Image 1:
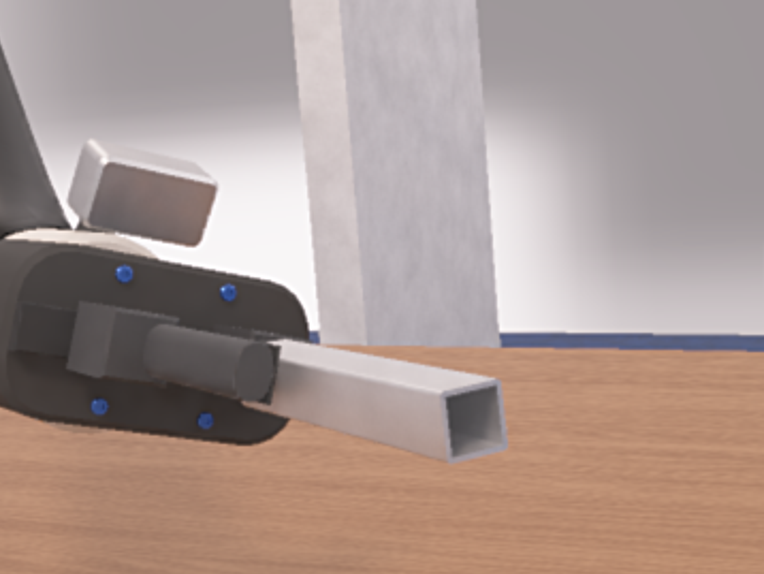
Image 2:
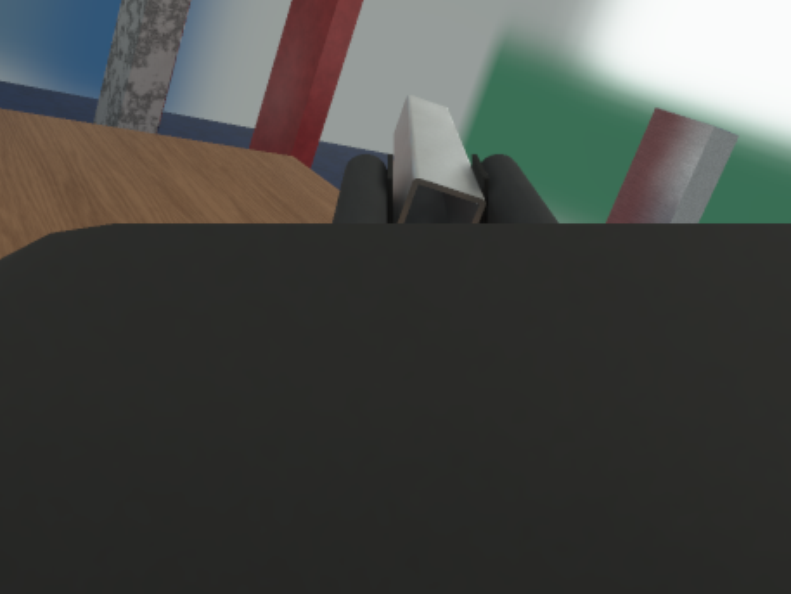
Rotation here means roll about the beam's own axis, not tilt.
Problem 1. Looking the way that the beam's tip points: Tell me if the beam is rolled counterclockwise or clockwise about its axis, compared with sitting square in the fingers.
Clockwise
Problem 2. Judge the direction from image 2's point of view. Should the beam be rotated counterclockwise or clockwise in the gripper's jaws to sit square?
Counterclockwise
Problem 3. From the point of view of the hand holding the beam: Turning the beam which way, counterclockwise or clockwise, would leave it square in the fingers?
Counterclockwise
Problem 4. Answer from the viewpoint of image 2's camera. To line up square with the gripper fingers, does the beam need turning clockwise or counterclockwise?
Counterclockwise
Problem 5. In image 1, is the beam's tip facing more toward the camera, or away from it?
Toward
